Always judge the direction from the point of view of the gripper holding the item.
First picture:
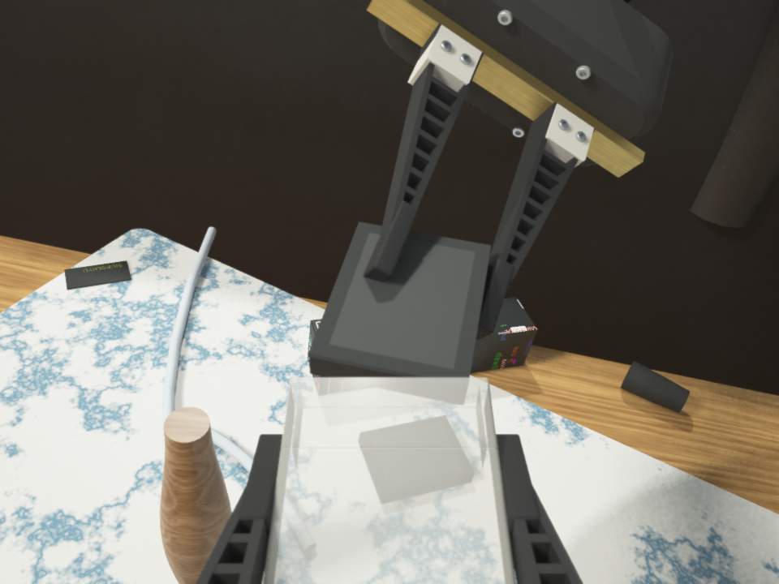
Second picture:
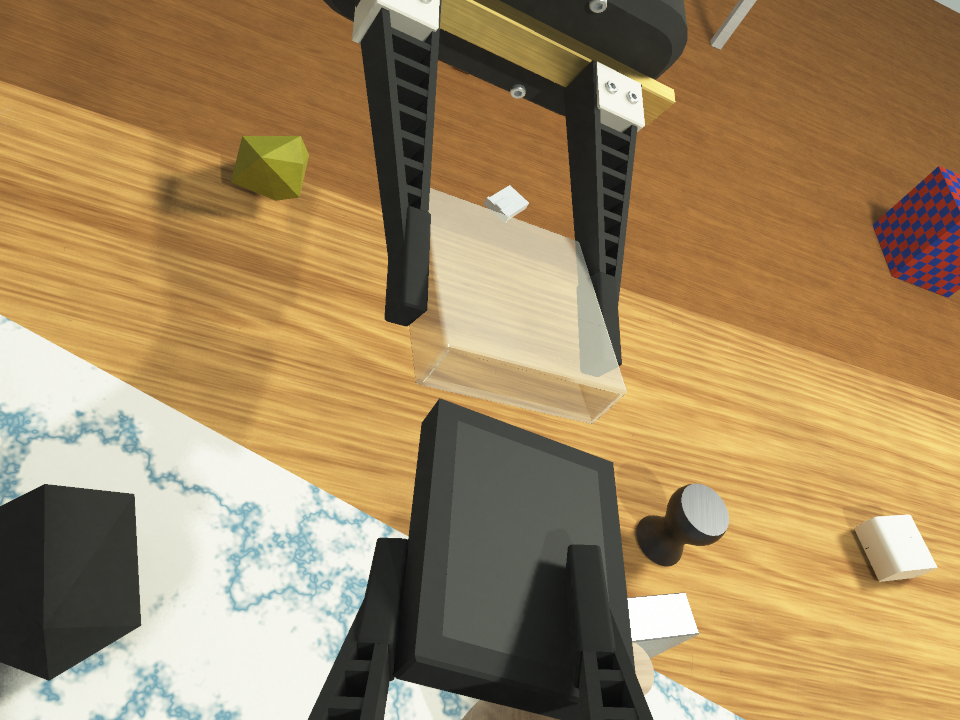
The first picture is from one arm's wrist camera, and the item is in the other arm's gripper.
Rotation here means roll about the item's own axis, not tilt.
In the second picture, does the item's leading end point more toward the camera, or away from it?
Away
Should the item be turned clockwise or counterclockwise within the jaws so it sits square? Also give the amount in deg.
Counterclockwise, 27°
